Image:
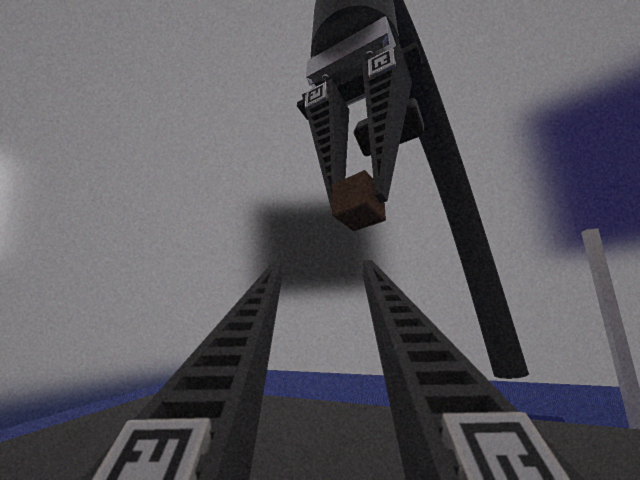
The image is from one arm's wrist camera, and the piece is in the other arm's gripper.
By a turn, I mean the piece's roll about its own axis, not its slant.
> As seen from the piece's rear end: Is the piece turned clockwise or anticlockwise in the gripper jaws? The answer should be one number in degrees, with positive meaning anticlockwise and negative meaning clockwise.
-8
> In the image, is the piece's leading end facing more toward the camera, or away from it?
toward
